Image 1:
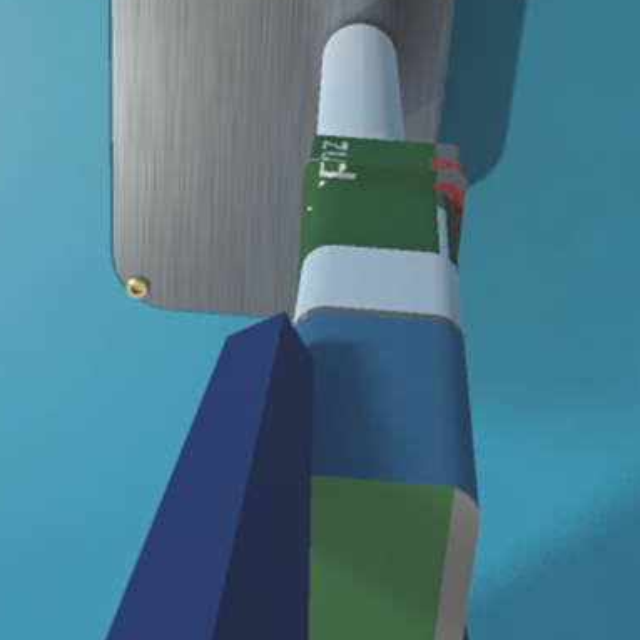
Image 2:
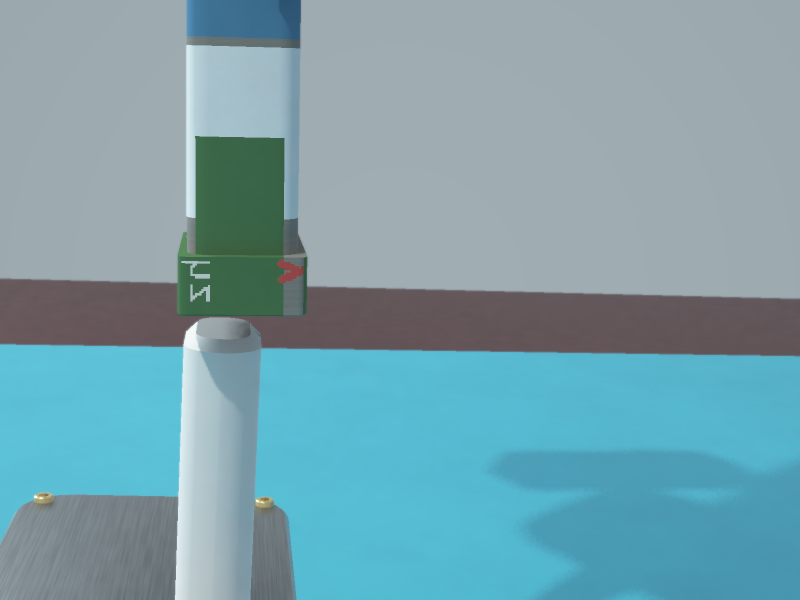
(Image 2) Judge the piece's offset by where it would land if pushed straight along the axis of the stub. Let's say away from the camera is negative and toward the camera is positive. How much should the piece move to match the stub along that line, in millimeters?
-2.2 mm

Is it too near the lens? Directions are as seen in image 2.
Yes

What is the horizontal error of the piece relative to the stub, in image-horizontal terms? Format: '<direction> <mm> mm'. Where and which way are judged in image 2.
right 2.9 mm

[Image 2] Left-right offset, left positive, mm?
-2.9 mm

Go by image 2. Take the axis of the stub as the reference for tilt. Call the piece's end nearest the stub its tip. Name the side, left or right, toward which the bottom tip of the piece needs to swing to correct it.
left
